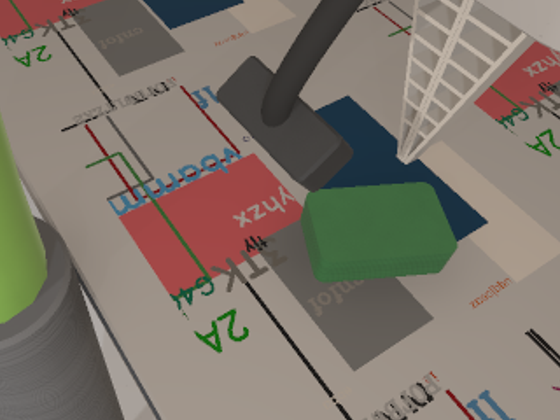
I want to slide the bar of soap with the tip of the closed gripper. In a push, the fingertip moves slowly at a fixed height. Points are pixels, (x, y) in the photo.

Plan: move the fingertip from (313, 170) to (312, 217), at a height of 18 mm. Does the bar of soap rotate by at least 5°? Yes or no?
Yes
